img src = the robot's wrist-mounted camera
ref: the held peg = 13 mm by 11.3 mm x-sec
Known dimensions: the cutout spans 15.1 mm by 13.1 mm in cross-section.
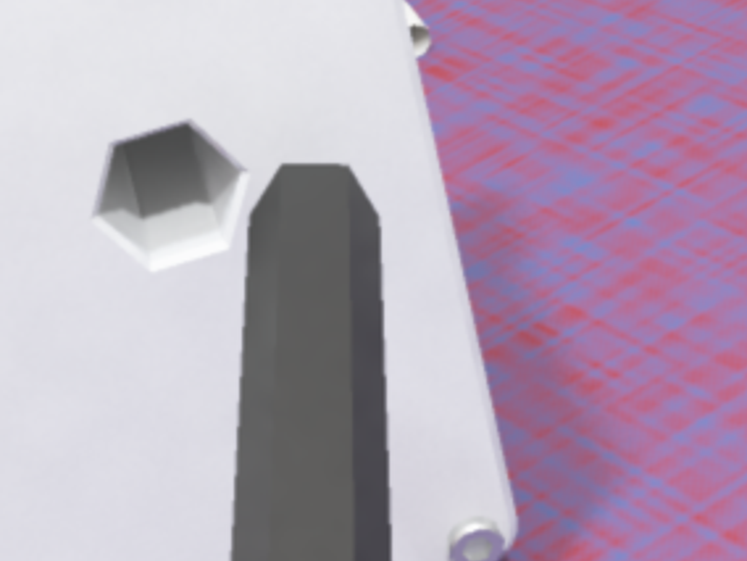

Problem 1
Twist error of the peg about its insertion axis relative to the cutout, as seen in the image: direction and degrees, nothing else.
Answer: clockwise 14°
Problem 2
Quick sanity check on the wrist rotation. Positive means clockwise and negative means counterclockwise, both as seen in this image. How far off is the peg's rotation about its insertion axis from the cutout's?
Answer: 14°
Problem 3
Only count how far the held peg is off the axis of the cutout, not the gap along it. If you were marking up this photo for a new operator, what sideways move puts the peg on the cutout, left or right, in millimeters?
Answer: Left, 13 mm
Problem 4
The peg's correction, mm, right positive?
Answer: -13 mm
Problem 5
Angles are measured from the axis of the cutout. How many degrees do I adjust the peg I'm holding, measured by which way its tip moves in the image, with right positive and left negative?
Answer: -10°
